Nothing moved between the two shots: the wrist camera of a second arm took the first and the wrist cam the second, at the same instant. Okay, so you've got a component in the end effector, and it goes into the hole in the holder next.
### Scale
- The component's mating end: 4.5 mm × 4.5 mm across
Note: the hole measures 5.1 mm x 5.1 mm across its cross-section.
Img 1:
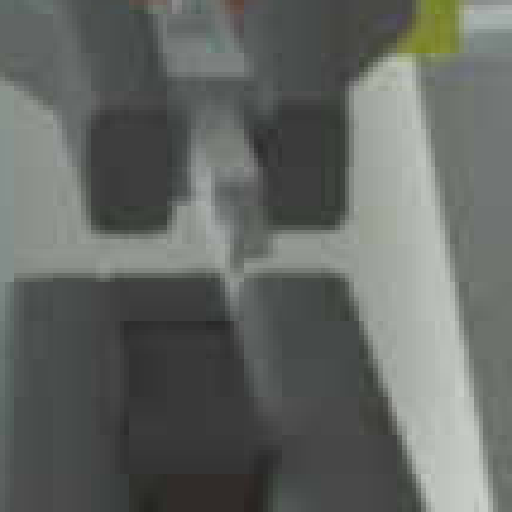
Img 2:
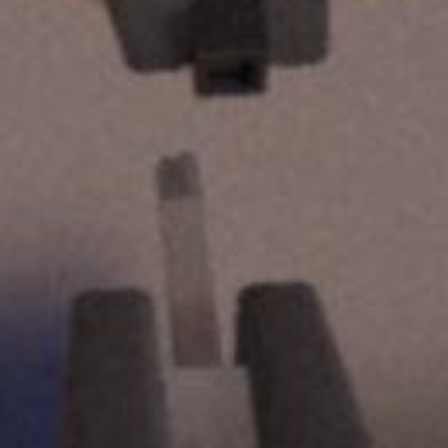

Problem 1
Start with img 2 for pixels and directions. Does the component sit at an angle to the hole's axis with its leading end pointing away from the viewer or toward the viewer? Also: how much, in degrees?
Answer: 3° toward
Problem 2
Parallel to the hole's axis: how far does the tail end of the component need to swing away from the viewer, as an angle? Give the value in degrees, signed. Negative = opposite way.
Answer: -3
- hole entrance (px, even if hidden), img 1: [165, 322]
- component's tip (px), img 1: [248, 254]
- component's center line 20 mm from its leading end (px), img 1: [217, 161]
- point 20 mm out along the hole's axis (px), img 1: [142, 203]
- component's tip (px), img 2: [175, 159]
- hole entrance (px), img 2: [232, 76]
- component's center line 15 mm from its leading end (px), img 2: [189, 290]
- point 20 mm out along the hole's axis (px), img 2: [258, 232]
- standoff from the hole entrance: 10.6 mm
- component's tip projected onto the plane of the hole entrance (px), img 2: [165, 80]
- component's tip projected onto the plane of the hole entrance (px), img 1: [268, 322]
